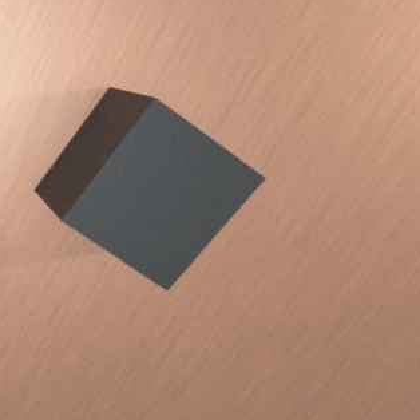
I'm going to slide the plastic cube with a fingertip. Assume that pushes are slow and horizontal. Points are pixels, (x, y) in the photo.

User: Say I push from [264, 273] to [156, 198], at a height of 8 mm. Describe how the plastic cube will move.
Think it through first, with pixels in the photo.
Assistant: In the photo, it goes mostly left.
The center of mass is at [137, 184]. Projected to the push's height, it's at [125, 177].
The push's line passes through the center of mass.
Pushing left, through the center of mass, slides it with almost no turn.
Answer: It slides along with almost no turn.
